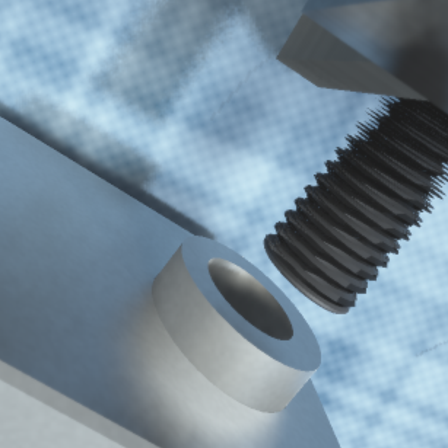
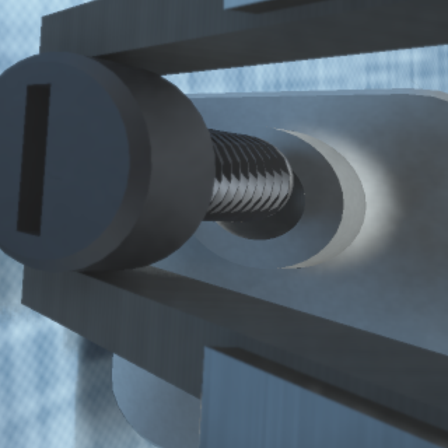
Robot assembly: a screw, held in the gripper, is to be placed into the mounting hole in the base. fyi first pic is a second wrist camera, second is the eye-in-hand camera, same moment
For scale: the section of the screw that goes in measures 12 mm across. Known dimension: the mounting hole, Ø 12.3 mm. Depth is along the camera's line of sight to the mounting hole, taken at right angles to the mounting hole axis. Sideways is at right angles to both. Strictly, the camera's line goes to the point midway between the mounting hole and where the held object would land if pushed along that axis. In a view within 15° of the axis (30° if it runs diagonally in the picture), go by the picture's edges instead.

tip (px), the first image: (303, 275)
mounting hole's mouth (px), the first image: (249, 296)
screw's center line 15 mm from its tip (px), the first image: (384, 176)
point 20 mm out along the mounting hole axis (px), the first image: (352, 168)
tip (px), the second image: (241, 177)
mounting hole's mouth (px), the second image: (251, 195)
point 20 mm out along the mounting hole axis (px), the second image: (166, 190)
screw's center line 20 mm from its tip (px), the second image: (151, 169)
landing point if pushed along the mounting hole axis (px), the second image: (266, 180)
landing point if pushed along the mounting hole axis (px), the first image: (270, 316)
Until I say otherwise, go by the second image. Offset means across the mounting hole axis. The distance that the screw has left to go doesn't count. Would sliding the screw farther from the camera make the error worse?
No
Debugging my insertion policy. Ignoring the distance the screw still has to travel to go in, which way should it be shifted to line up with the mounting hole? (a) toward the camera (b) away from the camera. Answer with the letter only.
b
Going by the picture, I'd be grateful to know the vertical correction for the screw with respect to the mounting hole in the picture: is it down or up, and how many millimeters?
Down, 2.4 mm
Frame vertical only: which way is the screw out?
Toward the top
